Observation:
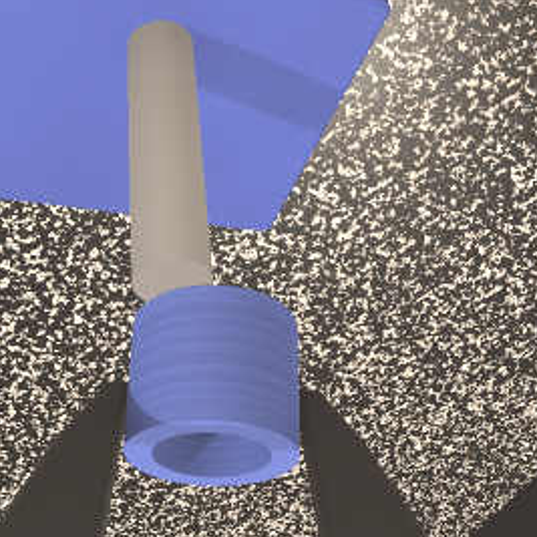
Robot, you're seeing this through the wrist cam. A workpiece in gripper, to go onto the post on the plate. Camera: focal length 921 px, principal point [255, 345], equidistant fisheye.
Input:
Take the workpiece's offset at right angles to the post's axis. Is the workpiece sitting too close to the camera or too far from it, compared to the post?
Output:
Too close
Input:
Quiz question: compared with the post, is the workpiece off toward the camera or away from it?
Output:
Toward it
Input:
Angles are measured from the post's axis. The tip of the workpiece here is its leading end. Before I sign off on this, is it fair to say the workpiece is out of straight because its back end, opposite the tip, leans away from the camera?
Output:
Yes
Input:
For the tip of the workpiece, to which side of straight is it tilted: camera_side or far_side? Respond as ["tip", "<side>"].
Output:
["tip", "camera_side"]
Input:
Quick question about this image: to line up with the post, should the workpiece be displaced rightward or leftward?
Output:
It should be displaced leftward.
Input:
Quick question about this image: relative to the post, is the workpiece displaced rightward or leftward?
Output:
It's displaced rightward.
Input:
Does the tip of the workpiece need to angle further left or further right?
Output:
Further left
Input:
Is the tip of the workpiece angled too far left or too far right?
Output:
Too far right
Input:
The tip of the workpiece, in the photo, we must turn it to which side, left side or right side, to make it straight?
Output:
left
